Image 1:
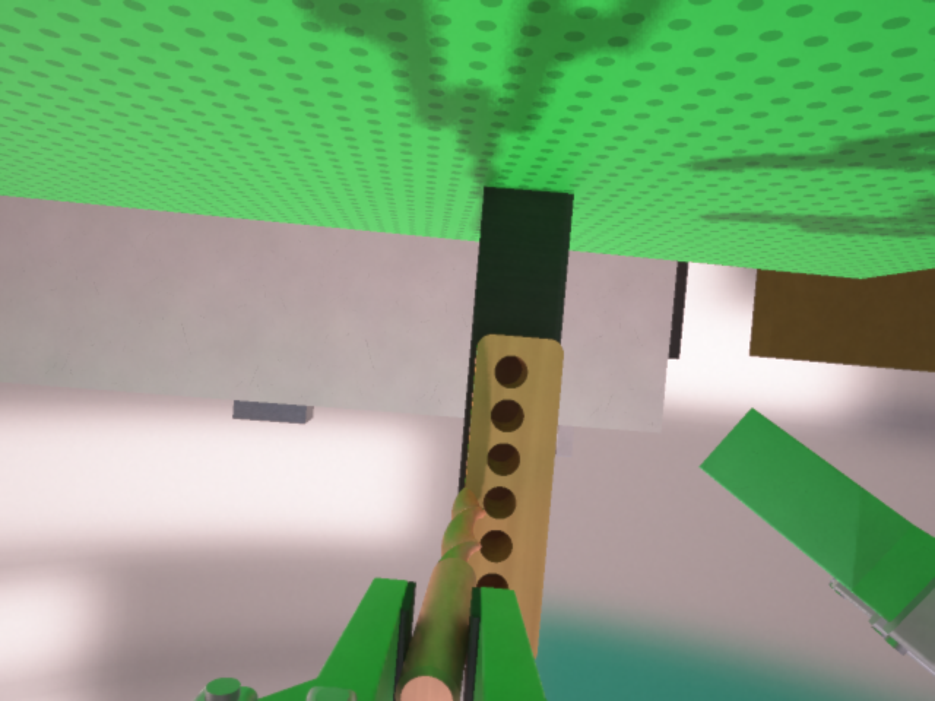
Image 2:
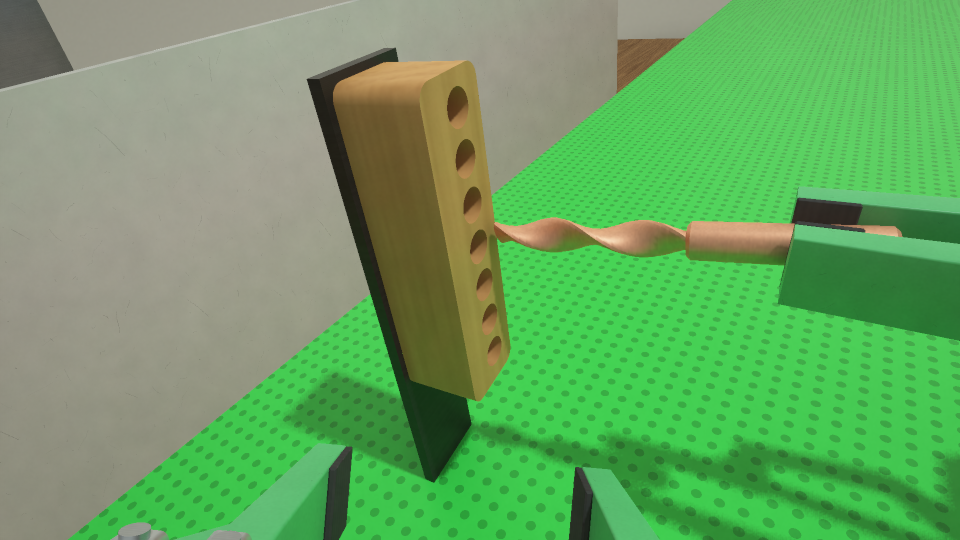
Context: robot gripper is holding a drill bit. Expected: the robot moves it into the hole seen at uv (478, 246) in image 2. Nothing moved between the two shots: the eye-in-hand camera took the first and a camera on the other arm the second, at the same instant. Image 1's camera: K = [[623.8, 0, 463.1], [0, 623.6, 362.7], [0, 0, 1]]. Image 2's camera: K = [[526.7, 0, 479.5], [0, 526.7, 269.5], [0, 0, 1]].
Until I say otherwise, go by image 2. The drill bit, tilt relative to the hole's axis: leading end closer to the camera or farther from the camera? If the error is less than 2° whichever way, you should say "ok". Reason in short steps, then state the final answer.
If it were straight, the drill bit would be seen about 65° from end-on
It's seen about 65° from end-on
Its back end leans 65 - 65 = 0°
=> ok

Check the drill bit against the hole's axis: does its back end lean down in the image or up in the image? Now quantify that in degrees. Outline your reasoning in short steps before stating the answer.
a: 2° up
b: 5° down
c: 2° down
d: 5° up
Leading end at (499, 232)
50 mm back along its center line: (640, 238)
If it were straight, that would be at (638, 252)
The difference has a component of 14.5 px up in the image
At about 3.12 px/mm, that's 14.5 / 3.12 = 4.6 mm
Its back end leans asin(4.6 / 50) = 5° that way, so its leading end points down in the image
=> d

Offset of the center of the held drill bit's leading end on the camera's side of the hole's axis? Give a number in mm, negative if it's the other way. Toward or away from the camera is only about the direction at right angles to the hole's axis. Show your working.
Image 2: leading end at (499, 232), hole at (478, 246)
Image 1: leading end at (470, 502), hole at (499, 502)
Let g be the gap along the axis, d the offset away from image 2's camera, and s the offset downward in image 2
s ≈ -6.1 mm
In image 2 it looks 6.7 mm out along the axis: 0.89 g + 0.46 d + 0.01 s = 6.7
In image 1 it looks -1.8 mm out along the axis: 0.25 g - 0.72 d - 0.65 s = -1.8
Solving: g = 2.9 mm, d = 9.0 mm
=> -9.0
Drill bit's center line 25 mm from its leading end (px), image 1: (465, 526)
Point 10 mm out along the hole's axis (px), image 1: (500, 509)
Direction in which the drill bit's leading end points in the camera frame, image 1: [0.08, -0.09, 0.99]
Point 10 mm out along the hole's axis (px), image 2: (504, 250)
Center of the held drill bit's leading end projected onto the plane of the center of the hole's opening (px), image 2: (492, 231)
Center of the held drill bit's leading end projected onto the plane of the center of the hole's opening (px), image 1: (470, 500)
